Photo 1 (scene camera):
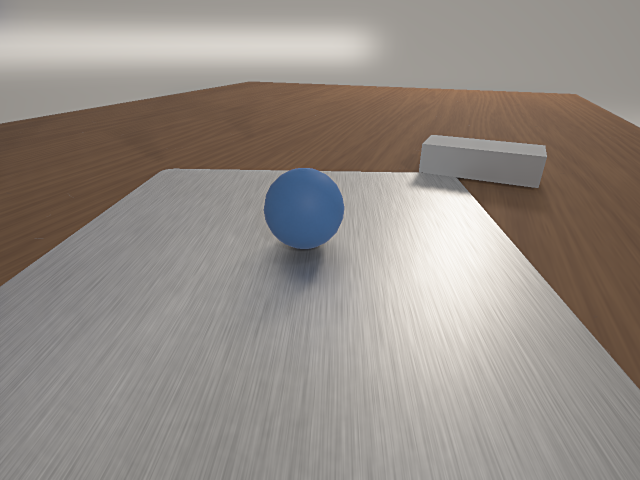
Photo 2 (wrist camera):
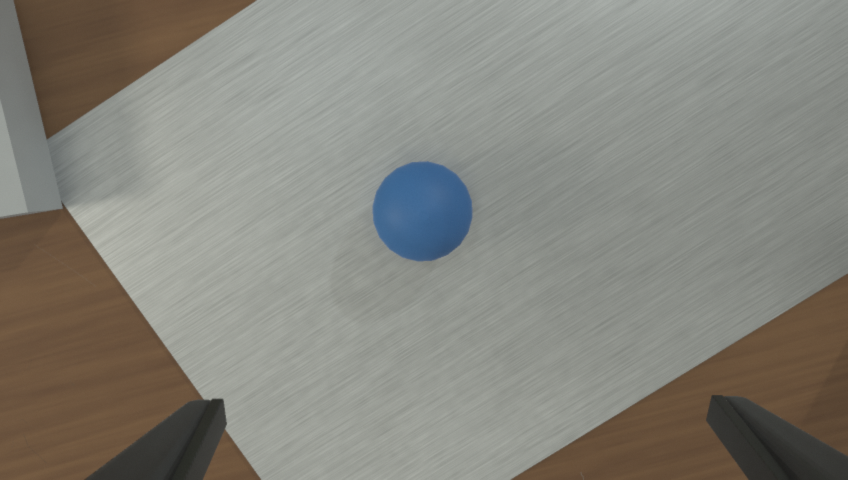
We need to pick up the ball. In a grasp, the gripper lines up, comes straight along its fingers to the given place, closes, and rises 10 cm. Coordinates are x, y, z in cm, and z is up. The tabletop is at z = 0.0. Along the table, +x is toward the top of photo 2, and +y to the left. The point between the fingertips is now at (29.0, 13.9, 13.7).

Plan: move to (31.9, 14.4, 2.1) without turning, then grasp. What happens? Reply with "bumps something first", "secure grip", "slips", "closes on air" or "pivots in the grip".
secure grip

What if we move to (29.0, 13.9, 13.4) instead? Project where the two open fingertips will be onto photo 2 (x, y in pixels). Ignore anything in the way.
(230, 404) and (700, 401)
